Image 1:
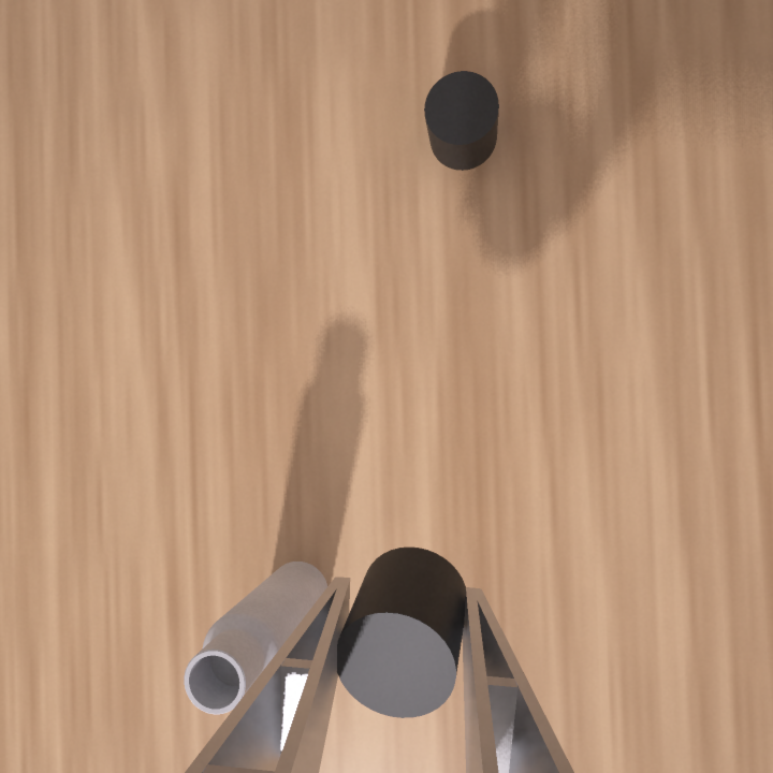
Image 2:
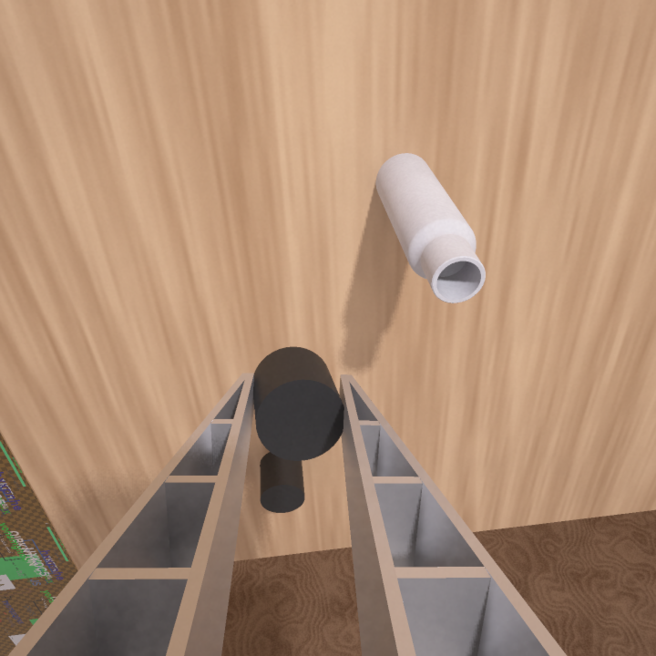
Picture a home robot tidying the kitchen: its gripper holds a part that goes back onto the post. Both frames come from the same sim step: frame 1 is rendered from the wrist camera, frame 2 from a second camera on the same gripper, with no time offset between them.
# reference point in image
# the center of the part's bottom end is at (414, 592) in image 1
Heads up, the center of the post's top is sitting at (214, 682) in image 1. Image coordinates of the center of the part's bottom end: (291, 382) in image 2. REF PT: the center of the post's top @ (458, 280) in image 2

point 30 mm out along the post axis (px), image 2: (506, 367)
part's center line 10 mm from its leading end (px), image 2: (296, 402)
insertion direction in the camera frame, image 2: [-0.10, -0.59, 0.80]
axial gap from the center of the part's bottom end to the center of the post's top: 6.6 mm
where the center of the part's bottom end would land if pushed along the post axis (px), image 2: (290, 364)
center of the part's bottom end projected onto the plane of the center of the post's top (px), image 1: (418, 582)
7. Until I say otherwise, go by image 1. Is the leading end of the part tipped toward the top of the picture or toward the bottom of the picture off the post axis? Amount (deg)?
17° up
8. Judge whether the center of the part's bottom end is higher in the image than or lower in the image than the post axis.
higher
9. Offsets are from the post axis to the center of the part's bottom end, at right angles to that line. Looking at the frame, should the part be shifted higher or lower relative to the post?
Lower
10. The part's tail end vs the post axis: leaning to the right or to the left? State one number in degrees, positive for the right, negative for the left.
-4
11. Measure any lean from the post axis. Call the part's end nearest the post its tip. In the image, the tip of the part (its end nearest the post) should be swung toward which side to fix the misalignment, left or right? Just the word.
left
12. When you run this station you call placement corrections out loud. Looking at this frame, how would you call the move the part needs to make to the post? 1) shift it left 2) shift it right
1
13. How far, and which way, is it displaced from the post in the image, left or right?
38.8 mm right
